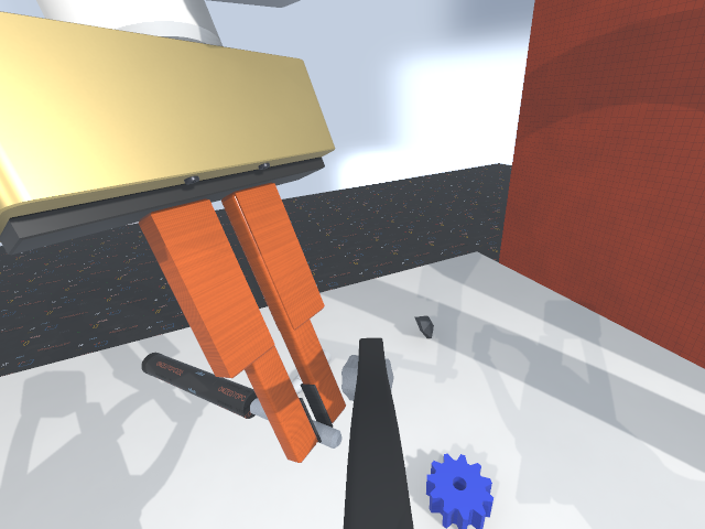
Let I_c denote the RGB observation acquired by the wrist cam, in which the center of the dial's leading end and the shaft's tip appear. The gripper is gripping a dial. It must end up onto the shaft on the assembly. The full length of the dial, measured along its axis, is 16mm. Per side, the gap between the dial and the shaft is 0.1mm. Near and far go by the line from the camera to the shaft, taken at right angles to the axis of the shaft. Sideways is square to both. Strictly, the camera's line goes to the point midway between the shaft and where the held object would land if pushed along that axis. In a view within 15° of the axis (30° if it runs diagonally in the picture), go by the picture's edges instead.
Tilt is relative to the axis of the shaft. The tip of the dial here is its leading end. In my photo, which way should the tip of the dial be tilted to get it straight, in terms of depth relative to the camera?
Toward the camera

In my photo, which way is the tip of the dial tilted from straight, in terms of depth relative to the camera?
Away from the camera

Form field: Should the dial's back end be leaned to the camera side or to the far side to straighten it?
The back end should be leaned 5° to the far side.

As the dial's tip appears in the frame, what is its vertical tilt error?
Tip tilted down

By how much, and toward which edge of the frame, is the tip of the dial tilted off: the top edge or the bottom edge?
8° toward the bottom edge

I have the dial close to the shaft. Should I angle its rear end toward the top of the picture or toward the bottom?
Bottom

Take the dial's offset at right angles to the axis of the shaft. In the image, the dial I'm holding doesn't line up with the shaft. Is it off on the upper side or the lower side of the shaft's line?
upper

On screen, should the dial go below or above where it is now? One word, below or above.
below

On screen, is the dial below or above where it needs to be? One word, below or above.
above
